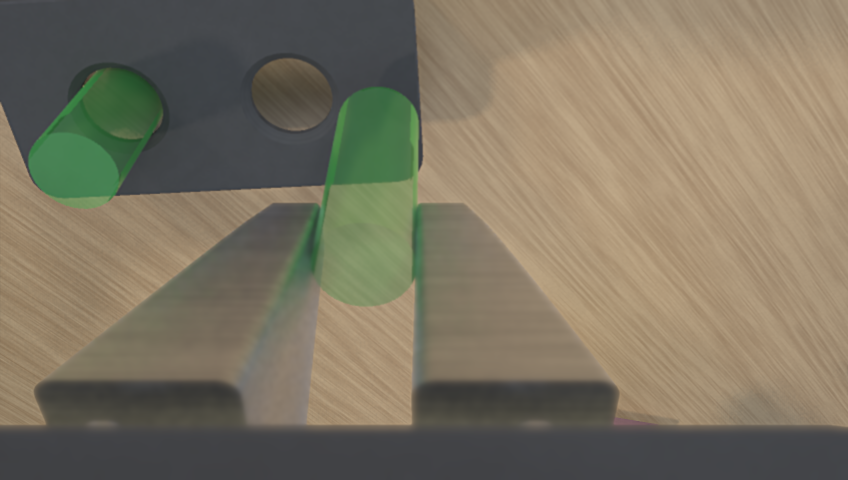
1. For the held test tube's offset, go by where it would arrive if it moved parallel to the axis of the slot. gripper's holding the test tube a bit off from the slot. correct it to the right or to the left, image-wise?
to the left
